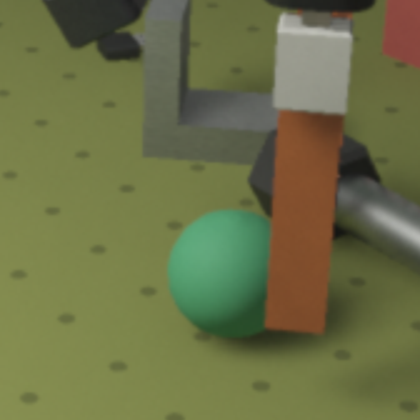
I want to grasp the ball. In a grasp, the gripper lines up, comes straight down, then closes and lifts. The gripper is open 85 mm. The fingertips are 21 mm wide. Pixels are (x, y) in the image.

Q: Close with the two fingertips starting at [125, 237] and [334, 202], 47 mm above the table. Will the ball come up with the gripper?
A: No.
